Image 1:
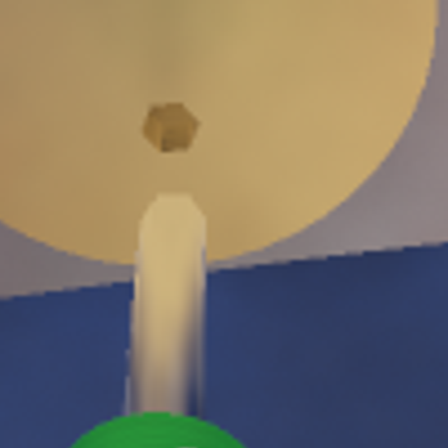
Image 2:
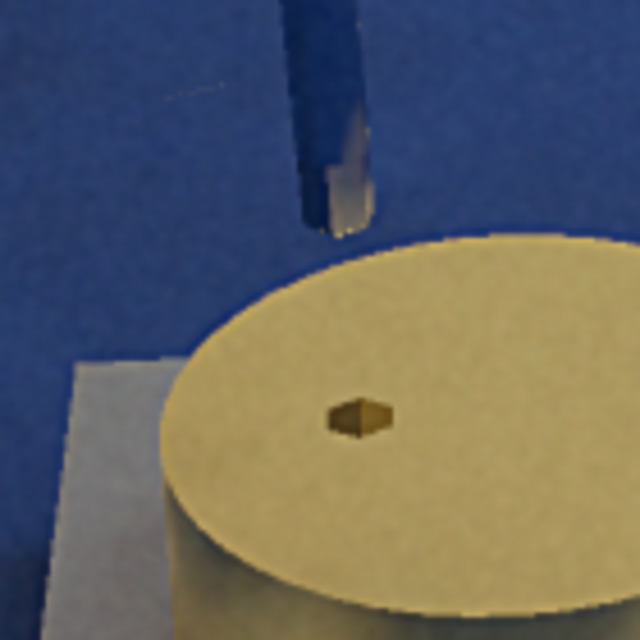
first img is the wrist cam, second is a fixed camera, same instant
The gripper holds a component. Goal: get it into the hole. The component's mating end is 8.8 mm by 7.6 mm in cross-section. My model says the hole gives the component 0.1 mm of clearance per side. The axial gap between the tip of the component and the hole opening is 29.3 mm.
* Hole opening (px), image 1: (170, 127)
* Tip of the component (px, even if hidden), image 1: (173, 218)
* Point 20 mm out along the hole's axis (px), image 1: (162, 183)
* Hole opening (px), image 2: (359, 417)
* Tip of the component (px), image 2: (338, 219)
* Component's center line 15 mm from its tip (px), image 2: (329, 110)
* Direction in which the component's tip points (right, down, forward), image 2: [-0.02, 0.88, 0.47]
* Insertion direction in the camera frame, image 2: [-0.05, 0.89, 0.45]
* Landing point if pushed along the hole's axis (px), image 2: (349, 426)
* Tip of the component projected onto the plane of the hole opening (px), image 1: (183, 133)
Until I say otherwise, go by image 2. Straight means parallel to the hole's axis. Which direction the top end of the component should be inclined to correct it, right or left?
It should be inclined to the right.
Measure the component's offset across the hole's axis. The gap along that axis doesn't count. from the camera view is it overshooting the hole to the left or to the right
to the left
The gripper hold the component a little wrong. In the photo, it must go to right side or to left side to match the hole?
Right side
